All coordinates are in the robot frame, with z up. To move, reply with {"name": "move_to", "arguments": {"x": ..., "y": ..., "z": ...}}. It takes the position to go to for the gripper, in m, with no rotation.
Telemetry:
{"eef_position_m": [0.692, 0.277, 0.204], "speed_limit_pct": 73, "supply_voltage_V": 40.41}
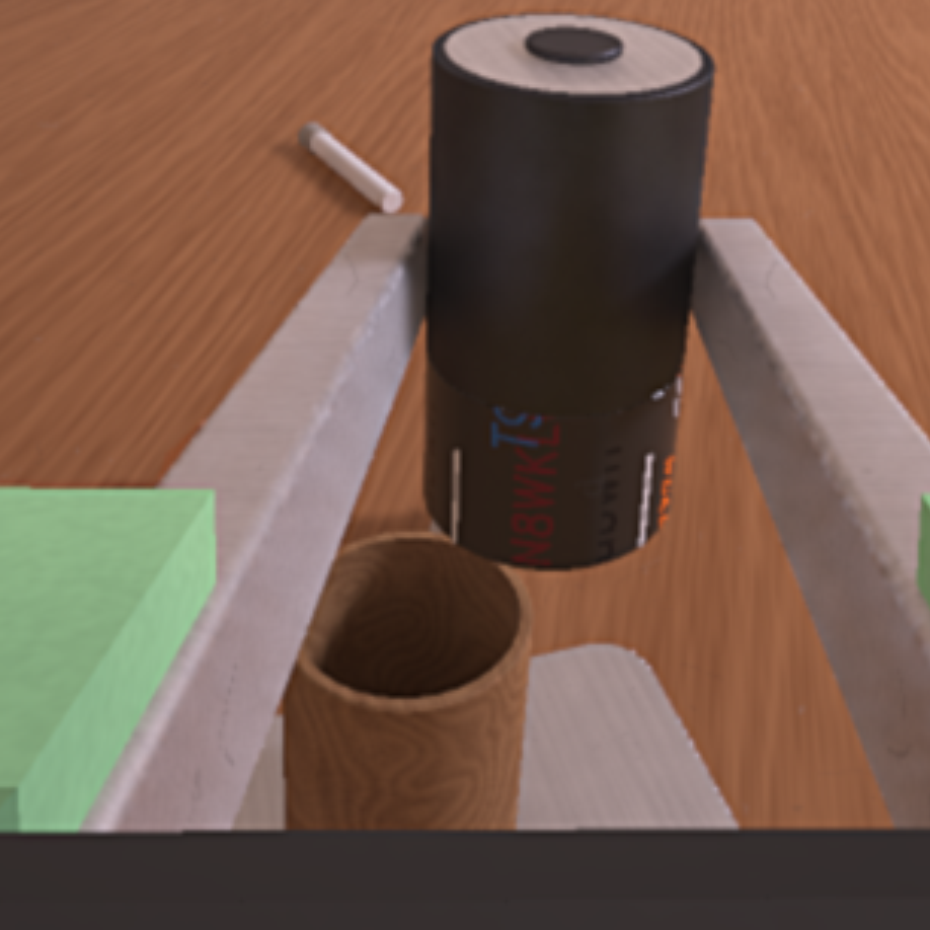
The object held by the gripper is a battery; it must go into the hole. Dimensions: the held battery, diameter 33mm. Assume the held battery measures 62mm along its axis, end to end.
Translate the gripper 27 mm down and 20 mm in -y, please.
{"name": "move_to", "arguments": {"x": 0.692, "y": 0.257, "z": 0.177}}
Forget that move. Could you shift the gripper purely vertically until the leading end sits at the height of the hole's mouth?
{"name": "move_to", "arguments": {"x": 0.692, "y": 0.277, "z": 0.172}}
